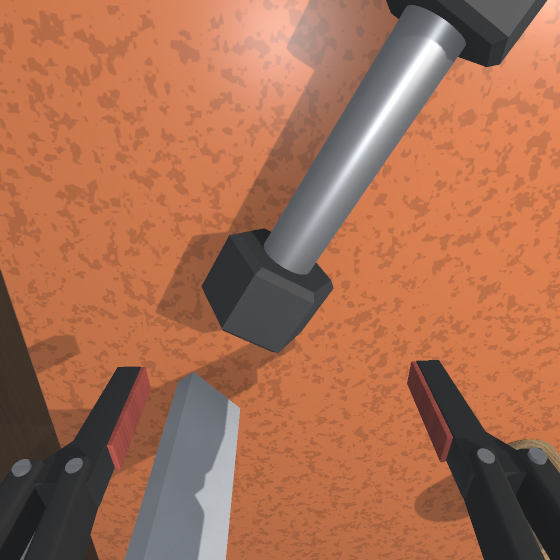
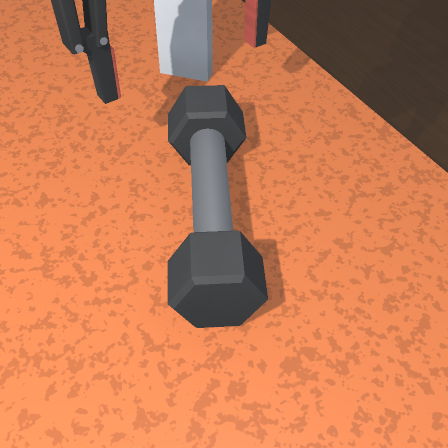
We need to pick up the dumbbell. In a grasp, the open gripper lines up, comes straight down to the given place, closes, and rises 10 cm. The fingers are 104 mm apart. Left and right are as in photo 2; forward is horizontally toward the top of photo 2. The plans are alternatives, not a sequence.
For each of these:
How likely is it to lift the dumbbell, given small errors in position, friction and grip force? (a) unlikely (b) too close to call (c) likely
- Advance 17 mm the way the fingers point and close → a
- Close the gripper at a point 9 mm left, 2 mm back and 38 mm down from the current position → a
